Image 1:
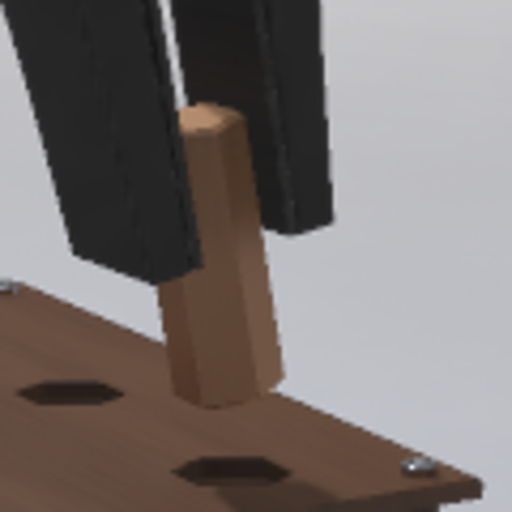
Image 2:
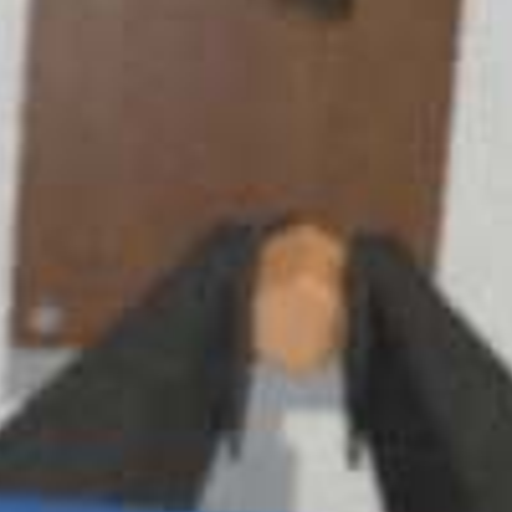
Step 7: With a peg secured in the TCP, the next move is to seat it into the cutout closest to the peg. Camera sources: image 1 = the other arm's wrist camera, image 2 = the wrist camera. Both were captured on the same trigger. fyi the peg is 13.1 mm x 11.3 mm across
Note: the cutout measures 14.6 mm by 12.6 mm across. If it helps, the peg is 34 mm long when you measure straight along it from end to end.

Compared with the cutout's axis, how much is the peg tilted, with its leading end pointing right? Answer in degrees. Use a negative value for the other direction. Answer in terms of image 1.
10
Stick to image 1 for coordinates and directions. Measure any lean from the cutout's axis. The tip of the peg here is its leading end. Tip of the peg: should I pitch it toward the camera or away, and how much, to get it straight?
Toward, 7°
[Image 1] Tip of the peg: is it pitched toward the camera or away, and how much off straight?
Away, 7°
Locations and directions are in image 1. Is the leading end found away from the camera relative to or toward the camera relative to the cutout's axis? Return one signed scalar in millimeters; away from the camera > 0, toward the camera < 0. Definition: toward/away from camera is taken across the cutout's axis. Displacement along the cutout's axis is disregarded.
0.9
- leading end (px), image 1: (230, 391)
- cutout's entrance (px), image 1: (233, 471)
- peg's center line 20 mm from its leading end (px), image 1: (204, 230)
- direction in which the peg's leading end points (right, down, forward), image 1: [0.11, 0.94, 0.32]
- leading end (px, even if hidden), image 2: (303, 264)
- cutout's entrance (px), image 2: (290, 257)
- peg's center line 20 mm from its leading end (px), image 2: (301, 299)
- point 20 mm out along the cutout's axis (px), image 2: (316, 289)
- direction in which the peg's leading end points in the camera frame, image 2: [0.09, -0.10, 0.99]
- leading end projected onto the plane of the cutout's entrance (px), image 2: (291, 250)
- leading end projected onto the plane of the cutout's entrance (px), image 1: (229, 469)
